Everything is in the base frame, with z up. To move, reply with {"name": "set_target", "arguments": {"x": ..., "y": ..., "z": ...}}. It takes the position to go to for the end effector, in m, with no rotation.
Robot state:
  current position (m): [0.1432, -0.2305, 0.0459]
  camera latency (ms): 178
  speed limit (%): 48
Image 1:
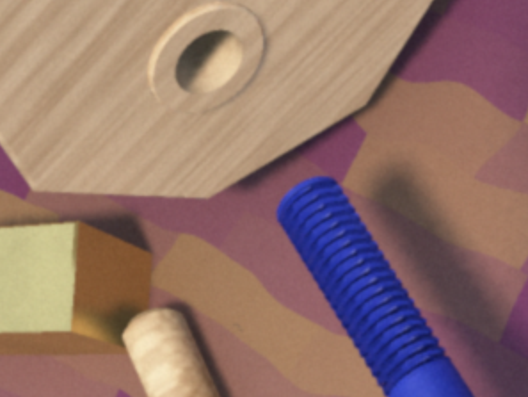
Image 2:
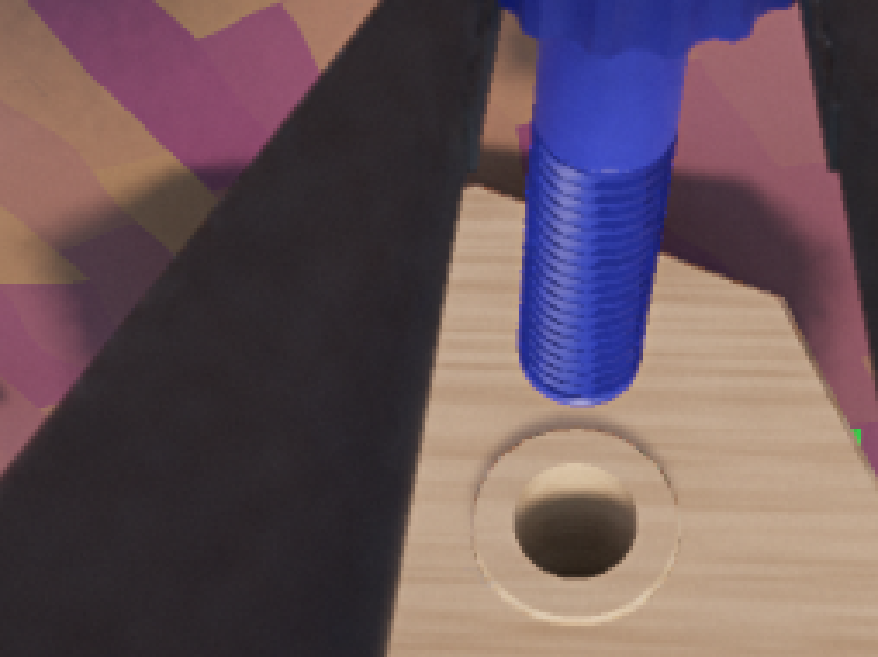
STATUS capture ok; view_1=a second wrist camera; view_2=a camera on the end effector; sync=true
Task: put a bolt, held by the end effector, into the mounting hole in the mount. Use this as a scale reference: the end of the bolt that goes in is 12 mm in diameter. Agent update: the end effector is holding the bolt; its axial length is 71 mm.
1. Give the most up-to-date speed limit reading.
48%
